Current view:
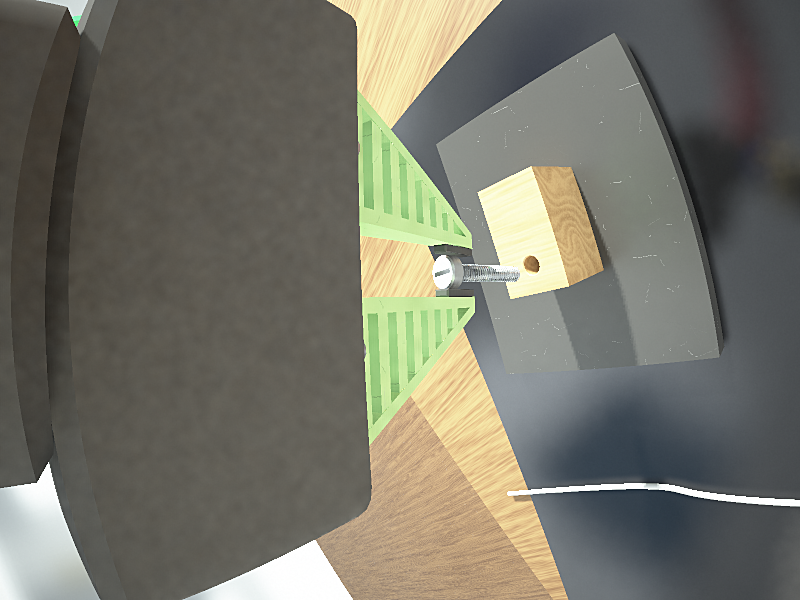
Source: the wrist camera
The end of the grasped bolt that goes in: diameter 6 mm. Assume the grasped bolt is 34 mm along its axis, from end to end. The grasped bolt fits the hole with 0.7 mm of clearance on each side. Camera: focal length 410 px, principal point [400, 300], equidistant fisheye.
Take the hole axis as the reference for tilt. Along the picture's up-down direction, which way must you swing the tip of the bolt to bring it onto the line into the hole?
Upward
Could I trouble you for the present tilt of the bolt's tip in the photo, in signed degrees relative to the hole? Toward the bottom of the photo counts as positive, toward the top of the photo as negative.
+13°
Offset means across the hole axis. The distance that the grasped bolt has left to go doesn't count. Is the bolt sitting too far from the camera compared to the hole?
Yes
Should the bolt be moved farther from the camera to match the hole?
No
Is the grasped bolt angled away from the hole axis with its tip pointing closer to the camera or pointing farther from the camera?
Closer
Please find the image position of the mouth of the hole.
[531, 265]
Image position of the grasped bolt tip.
[514, 274]
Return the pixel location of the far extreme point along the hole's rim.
[524, 268]
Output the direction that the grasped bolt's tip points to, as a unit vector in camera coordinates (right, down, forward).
[0.85, -0.03, 0.53]
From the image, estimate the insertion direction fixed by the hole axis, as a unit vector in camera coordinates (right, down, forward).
[0.78, -0.24, 0.58]
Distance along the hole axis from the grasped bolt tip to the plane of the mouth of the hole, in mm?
10.4 mm
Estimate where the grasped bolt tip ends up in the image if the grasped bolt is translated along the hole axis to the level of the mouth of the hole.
[530, 269]
